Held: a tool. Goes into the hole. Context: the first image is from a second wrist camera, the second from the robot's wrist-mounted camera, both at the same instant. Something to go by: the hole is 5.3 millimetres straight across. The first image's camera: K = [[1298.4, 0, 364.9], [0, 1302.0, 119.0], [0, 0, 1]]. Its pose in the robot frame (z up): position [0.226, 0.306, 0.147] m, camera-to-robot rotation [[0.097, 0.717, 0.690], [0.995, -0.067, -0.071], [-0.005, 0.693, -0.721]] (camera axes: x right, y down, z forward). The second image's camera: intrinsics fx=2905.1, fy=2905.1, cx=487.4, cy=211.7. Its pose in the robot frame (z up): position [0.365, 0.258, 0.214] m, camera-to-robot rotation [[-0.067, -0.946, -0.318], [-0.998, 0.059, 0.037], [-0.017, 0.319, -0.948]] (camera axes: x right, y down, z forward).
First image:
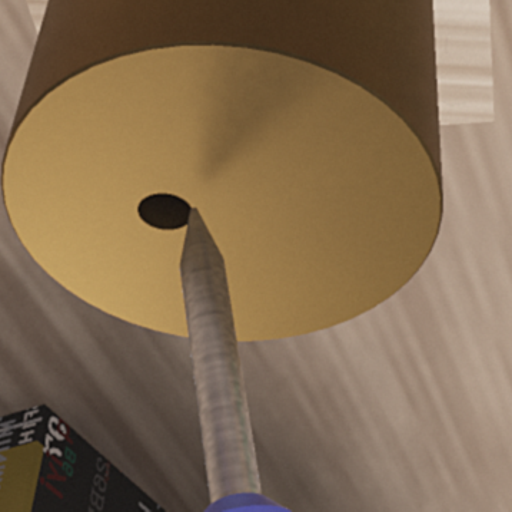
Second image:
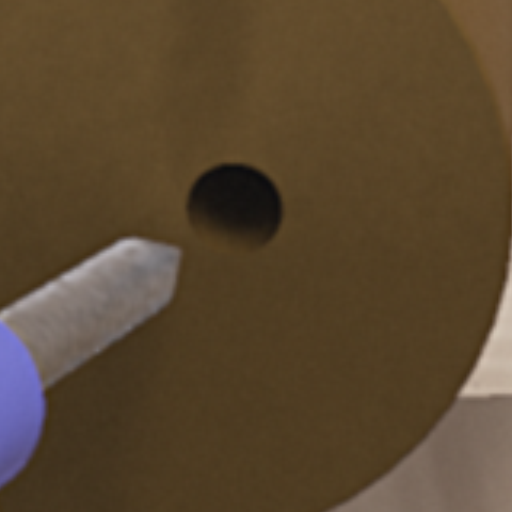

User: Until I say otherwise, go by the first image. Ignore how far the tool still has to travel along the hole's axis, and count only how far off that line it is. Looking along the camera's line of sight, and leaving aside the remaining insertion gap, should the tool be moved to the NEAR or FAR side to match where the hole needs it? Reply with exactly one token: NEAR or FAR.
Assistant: FAR
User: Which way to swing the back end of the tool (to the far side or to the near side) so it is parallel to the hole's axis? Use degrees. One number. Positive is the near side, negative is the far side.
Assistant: 4.6
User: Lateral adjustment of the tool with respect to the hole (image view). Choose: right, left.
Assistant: Left
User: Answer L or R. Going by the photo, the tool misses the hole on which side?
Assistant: R
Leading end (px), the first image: (193, 209)
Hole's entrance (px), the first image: (165, 211)
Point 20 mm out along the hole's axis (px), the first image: (137, 388)
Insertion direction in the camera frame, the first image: [0.01, -0.69, 0.72]
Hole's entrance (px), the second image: (234, 208)
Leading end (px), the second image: (175, 253)
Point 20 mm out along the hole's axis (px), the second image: (193, 341)
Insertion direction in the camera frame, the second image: [0.02, -0.32, 0.95]
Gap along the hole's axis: 1.6 mm
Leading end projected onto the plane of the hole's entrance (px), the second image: (178, 244)
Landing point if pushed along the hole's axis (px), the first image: (195, 196)
